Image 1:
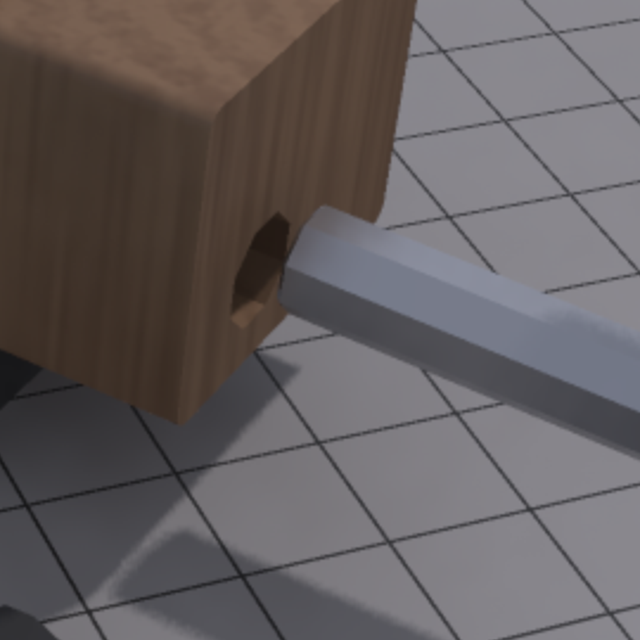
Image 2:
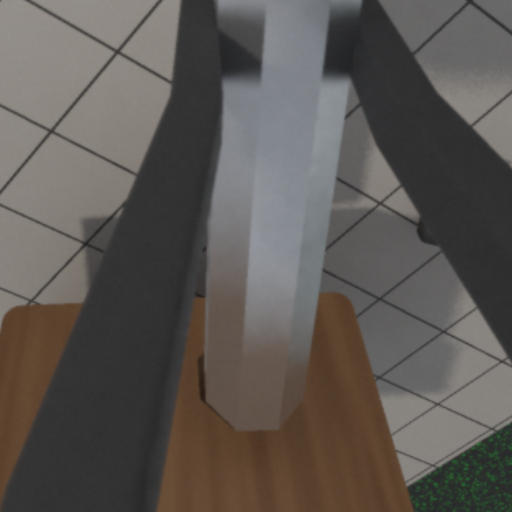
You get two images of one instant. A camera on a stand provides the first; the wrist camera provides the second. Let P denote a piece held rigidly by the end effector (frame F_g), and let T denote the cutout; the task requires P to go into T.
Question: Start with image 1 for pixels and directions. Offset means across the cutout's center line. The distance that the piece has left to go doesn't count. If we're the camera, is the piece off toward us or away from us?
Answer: toward us

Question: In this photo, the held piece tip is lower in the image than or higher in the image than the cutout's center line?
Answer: higher

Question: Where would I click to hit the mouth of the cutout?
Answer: (260, 270)

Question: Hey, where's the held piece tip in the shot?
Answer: (301, 257)

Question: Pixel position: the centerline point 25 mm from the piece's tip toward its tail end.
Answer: (415, 304)

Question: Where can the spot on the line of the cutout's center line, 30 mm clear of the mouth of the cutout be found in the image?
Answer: (394, 324)

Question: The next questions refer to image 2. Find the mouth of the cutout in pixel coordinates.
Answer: (247, 376)

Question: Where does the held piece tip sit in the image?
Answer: (252, 383)

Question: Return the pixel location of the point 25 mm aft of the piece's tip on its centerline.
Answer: (258, 310)

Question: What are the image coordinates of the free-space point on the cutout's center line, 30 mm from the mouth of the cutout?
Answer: (253, 294)

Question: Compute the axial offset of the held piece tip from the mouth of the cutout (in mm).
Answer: 8.4

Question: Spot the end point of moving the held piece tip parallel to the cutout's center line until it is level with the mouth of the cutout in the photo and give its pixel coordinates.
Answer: (250, 405)

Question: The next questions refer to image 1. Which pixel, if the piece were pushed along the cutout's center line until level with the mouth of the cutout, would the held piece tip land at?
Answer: (264, 242)

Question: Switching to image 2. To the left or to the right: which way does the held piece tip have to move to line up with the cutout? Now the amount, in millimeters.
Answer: 1.3 mm left

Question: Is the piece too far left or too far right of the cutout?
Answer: right
